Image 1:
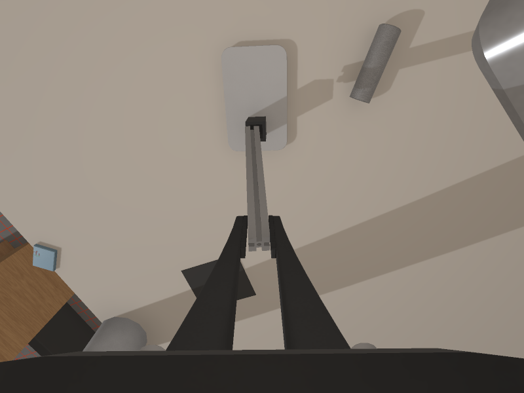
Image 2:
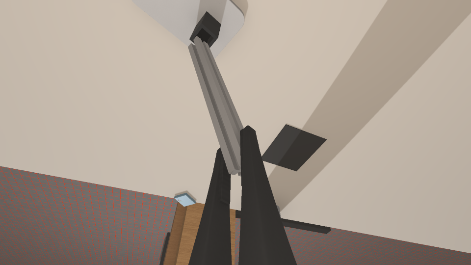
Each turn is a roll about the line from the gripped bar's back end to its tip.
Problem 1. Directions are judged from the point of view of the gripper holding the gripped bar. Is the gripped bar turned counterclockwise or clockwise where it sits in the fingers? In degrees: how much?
0 degrees
